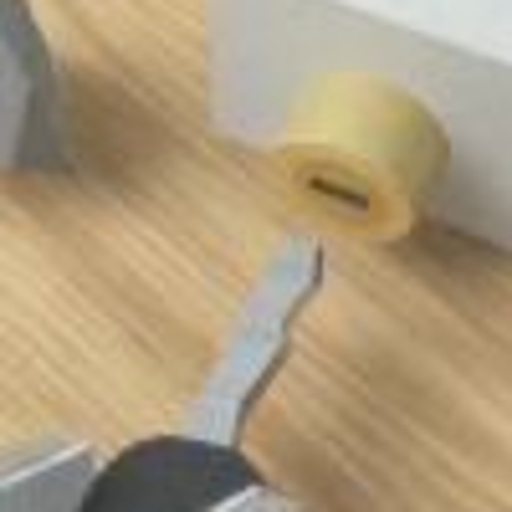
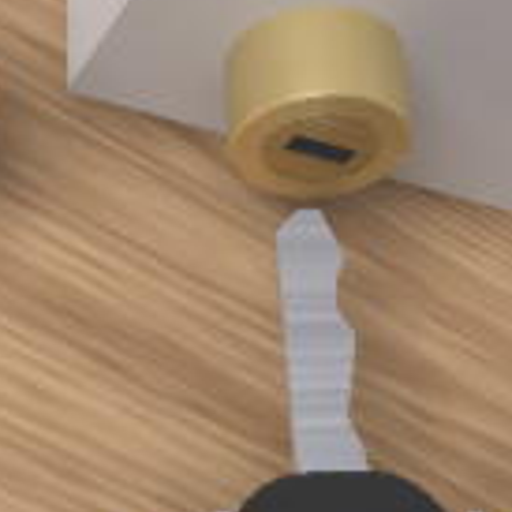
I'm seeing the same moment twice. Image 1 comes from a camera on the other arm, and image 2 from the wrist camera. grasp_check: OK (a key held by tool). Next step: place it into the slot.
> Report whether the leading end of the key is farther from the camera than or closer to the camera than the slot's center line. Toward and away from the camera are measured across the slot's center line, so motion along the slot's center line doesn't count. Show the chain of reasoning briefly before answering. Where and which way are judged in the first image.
The first image: tip at [312, 246], slot at [339, 192]
The second image: tip at [306, 215], slot at [320, 149]
Let g be the gap along the axis, d the offset away from the first image's camera, and s the offset to the right in the first image
s ≈ 0.3 mm
In the first image it looks 7.8 mm out along the axis: 0.86 g + 0.51 d = 7.8
In the second image it looks -2.2 mm across the axis (right is positive): -0.75 d + 0.66 s = -2.2
Solving: g = 7.2 mm, d = 3.2 mm
=> farther
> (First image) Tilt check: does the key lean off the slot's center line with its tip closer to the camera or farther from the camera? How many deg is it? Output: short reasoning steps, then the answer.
If it were straight, the key would be seen about 61° from end-on
It's seen about 61° from end-on
Its tail end leans 61 - 61 = 0°
=> 0°
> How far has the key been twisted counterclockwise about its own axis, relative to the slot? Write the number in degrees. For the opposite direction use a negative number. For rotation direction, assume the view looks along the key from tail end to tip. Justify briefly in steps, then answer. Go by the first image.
Across its tip, its midline runs from [305, 245] to [320, 247]
Matched to the slot, that would run from [304, 242] to [321, 249]
So it's rolled about 24° counterclockwise
=> 24
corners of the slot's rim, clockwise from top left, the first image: [310, 175], [369, 198], [368, 210], [310, 187]
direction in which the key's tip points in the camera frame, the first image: [0.43, -0.75, 0.51]
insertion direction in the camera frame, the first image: [0.45, -0.74, 0.49]
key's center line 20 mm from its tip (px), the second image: [322, 371]
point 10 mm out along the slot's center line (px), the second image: [326, 223]
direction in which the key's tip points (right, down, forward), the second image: [-0.04, -0.92, 0.39]
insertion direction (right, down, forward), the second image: [-0.02, -0.92, 0.39]
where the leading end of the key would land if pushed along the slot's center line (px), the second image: [302, 162]
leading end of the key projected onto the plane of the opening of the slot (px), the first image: [335, 204]
